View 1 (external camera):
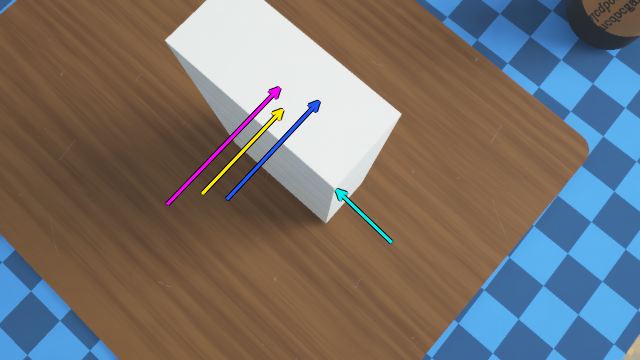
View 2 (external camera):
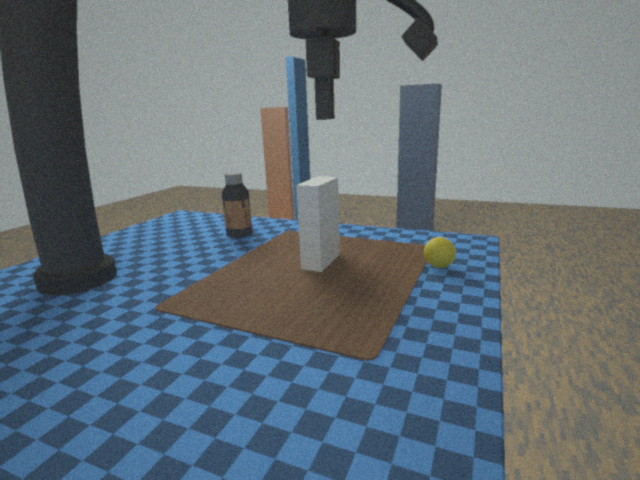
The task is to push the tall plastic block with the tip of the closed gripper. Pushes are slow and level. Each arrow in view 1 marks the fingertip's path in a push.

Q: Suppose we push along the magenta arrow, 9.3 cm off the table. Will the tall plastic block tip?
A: Yes.
